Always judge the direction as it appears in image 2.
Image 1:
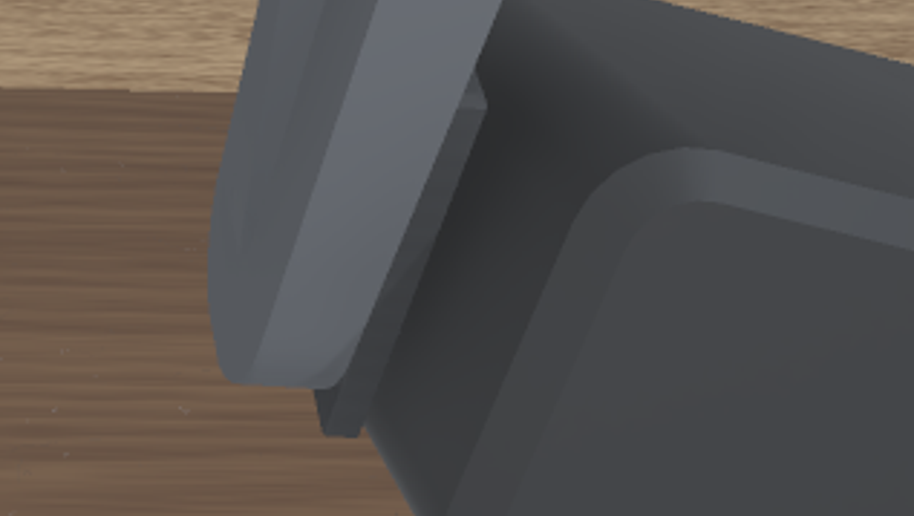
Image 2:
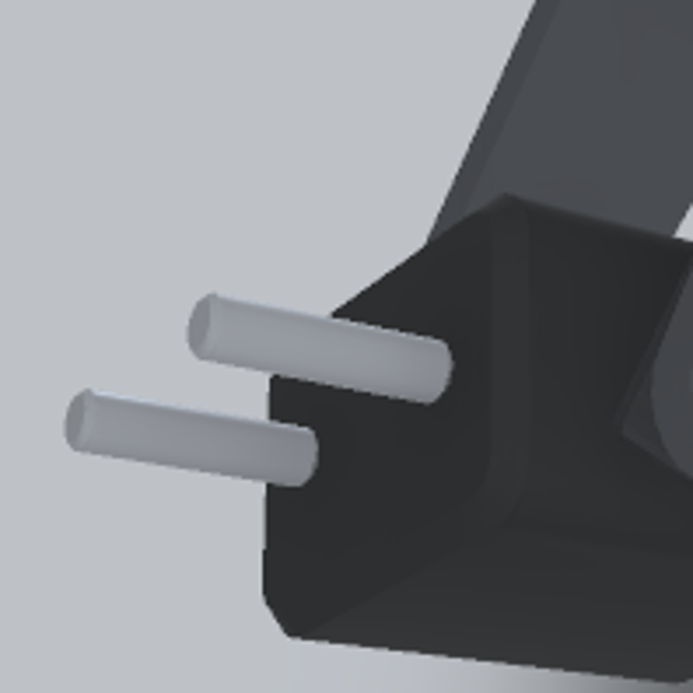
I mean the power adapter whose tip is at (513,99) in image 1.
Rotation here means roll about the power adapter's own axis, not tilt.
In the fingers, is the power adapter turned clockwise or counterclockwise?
Counterclockwise
